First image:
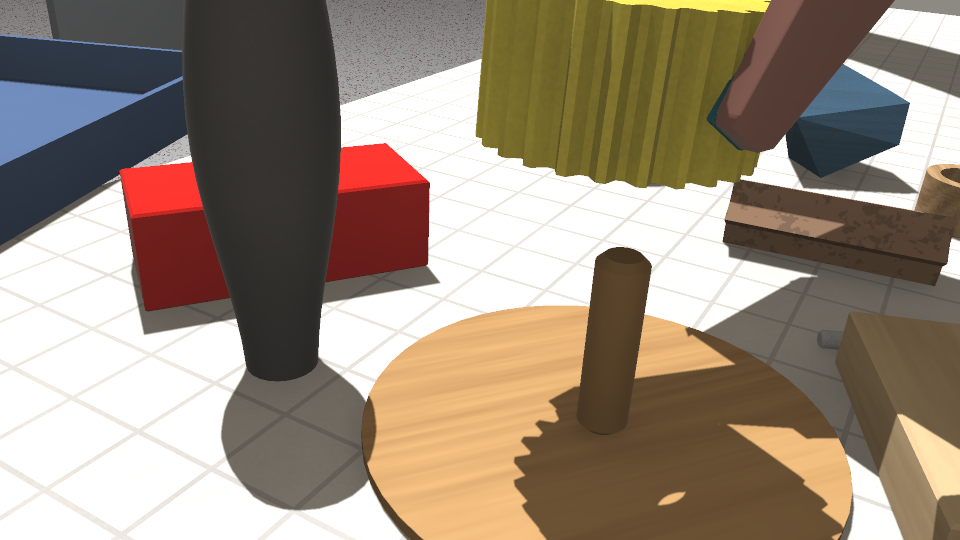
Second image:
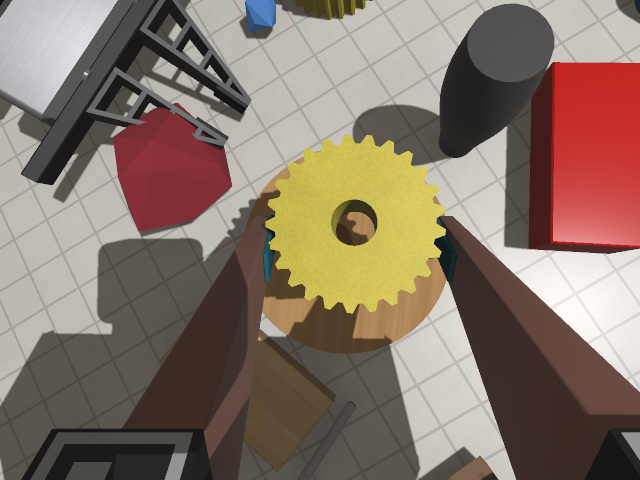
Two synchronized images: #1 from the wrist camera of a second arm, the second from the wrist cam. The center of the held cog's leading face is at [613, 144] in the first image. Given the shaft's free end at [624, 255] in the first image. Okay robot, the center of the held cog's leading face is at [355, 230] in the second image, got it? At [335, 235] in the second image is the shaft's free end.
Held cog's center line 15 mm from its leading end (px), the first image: [627, 49]
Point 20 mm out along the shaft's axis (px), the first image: [640, 136]
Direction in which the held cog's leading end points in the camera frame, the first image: [-0.08, 0.91, 0.40]
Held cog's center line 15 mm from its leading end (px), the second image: [354, 225]
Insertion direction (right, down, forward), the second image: [0.12, 0.12, 0.99]
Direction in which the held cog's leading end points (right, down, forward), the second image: [0.09, 0.07, 0.99]
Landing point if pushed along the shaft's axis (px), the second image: [356, 237]
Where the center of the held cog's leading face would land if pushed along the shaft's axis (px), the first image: [601, 237]

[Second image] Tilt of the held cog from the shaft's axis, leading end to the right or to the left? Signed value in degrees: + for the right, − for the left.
-1

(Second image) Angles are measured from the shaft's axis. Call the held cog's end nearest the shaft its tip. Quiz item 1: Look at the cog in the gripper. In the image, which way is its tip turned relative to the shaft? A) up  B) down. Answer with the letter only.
A

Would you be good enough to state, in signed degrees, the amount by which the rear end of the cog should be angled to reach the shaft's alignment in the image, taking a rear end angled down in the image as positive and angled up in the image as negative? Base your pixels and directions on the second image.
-3°

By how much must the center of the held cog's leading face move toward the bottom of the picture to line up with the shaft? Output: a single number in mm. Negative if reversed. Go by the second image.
-0.8

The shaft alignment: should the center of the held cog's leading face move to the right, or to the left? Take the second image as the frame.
Left

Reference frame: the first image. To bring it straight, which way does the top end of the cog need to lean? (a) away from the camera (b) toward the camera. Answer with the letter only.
b

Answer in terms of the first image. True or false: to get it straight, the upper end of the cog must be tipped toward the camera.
True
